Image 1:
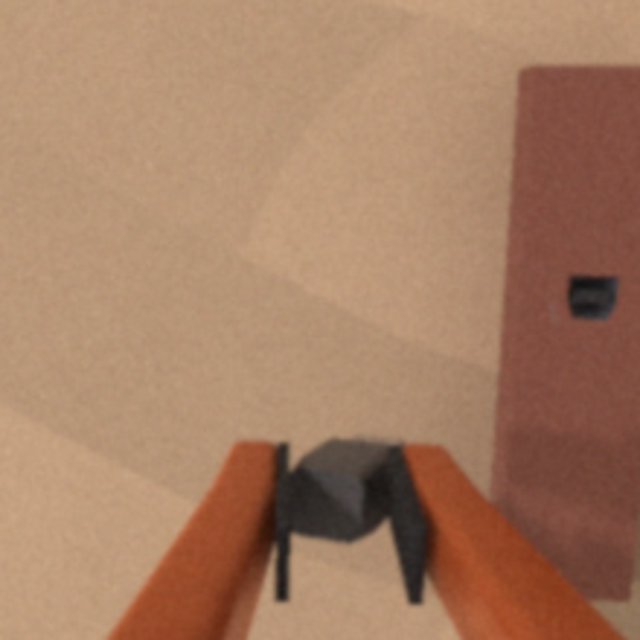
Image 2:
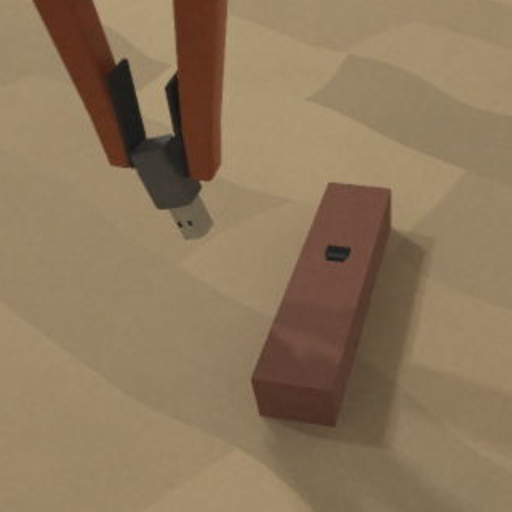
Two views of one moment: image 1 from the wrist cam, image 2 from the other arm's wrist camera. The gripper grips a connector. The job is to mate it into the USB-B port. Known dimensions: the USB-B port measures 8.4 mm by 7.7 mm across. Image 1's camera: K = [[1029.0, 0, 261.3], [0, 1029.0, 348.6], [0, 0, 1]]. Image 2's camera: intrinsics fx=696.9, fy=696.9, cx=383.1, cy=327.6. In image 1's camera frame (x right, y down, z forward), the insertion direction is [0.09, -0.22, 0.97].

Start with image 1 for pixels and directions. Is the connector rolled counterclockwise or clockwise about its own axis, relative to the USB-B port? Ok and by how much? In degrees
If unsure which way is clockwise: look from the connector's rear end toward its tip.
0 degrees
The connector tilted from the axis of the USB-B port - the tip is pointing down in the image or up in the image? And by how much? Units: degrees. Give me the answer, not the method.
5 degrees down
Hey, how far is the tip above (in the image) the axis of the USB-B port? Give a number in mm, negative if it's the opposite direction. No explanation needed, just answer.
-22.6
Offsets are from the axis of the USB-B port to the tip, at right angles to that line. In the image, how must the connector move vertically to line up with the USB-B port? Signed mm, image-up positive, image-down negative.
+22.6 mm
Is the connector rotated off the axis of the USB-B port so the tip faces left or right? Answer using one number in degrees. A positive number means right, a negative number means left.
+16
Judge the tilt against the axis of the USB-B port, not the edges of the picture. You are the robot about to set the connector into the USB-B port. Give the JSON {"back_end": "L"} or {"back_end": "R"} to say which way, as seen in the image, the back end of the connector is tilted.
{"back_end": "L"}
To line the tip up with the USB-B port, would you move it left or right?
Right
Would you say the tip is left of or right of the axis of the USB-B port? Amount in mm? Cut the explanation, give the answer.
36.6 mm left
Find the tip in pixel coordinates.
(381, 458)
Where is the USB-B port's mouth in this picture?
(592, 297)
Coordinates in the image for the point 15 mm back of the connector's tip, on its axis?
(354, 480)
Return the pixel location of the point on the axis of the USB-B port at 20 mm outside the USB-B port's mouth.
(620, 319)
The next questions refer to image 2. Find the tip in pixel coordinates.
(198, 232)
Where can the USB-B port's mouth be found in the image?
(337, 253)
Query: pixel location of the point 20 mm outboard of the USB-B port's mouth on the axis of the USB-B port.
(333, 207)
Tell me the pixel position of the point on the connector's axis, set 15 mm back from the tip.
(175, 189)
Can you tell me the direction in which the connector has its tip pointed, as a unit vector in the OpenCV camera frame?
[0.27, 0.74, 0.62]
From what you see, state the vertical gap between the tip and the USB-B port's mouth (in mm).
23.3
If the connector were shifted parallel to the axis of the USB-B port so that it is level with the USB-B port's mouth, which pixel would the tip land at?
(212, 287)
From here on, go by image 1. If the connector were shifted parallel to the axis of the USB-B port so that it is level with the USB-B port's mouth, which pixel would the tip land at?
(378, 416)
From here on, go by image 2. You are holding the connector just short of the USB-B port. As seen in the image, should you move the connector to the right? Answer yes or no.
Yes
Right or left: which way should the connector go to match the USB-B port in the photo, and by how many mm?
Right, 42.4 mm
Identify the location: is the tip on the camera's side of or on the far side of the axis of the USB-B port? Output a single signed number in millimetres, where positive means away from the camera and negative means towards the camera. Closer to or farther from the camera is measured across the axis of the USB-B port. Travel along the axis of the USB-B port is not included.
-7.2
